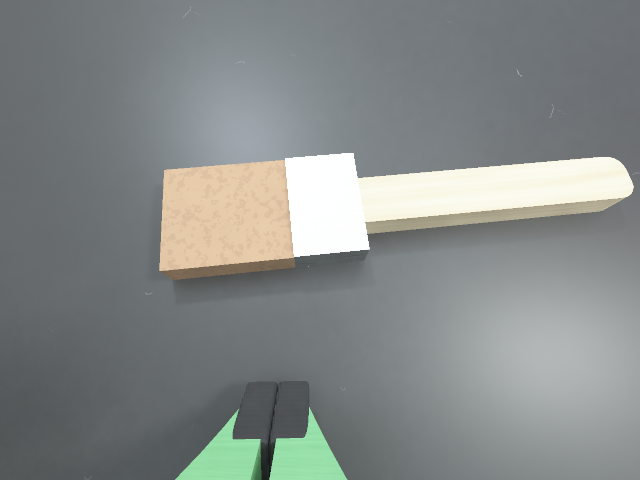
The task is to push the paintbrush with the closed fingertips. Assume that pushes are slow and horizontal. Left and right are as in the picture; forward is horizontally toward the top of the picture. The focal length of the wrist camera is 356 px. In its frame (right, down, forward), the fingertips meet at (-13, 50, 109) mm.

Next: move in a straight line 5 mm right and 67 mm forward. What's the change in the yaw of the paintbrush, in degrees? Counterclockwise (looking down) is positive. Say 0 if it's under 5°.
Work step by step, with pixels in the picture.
The push goes from (278, 404) to (298, 207).
In the picture, it goes mostly up.
The center of mass is at (363, 206).
The push's line passes left of the center of mass.
Pushing up, left of the center of mass, turns it clockwise.
Answer: -15

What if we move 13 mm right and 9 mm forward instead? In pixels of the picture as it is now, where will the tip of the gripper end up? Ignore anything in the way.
(321, 372)

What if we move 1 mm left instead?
(274, 404)
